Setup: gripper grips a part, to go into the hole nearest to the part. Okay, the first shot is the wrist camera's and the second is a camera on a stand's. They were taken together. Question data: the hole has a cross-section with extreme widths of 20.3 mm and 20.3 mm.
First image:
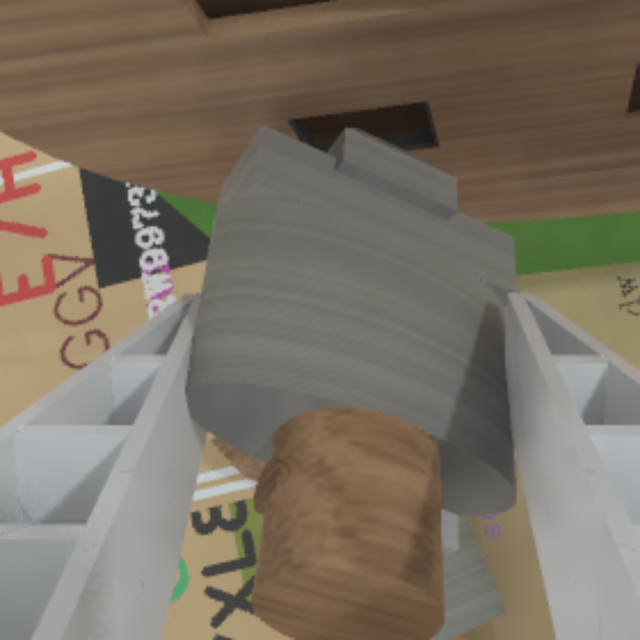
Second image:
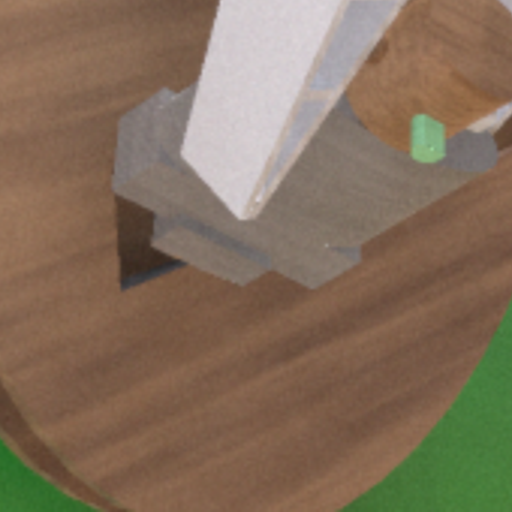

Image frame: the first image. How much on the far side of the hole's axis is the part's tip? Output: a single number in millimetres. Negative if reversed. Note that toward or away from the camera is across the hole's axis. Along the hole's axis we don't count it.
+2.2
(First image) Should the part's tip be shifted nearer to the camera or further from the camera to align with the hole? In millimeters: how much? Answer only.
nearer, 2.2 mm
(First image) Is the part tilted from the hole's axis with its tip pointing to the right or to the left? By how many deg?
right, 5.5 degrees
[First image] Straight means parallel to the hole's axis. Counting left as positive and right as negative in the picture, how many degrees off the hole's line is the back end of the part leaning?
5.5°
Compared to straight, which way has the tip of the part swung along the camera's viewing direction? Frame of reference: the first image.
Away from the camera
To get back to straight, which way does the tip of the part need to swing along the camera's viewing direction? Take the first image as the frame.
Toward the camera
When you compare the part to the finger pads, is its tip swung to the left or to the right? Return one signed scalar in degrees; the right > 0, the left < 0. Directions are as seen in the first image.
+2.4
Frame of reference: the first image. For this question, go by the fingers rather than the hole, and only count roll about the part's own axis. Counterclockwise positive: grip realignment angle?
+29.4°
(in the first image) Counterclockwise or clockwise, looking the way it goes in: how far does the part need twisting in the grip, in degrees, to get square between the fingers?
counterclockwise, 29.4 degrees
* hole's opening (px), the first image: (367, 134)
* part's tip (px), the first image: (371, 165)
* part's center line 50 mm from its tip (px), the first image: (358, 423)
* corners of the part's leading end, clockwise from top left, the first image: (358, 128), (419, 156), (384, 199), (324, 173)
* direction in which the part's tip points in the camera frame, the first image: [0.04, -0.72, 0.70]
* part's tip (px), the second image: (178, 229)
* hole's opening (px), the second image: (157, 214)
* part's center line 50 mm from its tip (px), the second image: (372, 108)
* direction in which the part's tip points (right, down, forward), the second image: [-0.67, 0.50, 0.55]
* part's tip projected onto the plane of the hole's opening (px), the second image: (157, 227)
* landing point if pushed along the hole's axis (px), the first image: (369, 138)
